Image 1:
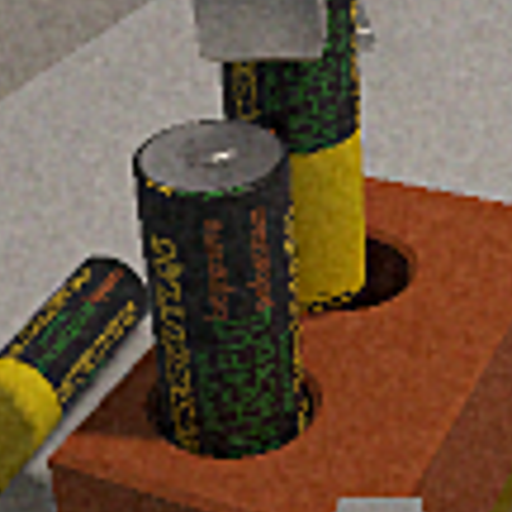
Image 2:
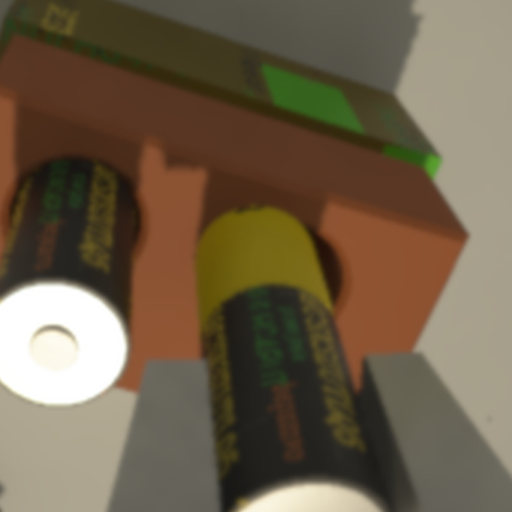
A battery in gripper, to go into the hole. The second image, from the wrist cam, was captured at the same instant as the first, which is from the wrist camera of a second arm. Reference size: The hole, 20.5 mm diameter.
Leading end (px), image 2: (254, 259)
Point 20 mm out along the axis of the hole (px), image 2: (296, 352)
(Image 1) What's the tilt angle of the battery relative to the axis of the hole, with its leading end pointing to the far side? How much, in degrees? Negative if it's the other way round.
1
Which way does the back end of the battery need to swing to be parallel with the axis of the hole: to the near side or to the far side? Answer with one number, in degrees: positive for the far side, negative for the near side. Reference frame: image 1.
1
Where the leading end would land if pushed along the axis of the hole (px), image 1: (302, 282)
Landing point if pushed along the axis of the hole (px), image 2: (253, 257)
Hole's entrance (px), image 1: (340, 266)
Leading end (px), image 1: (301, 276)
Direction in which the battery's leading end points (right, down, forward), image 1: [0.03, 0.92, 0.40]
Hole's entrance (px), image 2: (280, 285)
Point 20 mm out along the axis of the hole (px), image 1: (335, 144)
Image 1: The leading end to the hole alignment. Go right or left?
Right
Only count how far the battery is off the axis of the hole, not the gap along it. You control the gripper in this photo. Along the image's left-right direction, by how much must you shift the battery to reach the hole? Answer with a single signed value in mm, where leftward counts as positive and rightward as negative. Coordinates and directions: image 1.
-5.7 mm
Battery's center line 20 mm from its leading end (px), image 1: (294, 154)
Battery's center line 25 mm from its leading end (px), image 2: (269, 343)
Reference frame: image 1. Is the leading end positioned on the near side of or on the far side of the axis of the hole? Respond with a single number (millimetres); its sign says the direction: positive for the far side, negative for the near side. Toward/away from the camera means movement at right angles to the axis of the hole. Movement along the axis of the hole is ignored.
-3.7
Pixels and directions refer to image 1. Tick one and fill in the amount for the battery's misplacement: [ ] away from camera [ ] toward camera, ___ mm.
Toward camera, 3.7 mm
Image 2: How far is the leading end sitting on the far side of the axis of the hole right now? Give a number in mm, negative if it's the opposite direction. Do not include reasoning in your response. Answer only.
-6.0
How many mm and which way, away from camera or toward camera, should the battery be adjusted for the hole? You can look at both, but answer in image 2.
6.0 mm away from the camera.
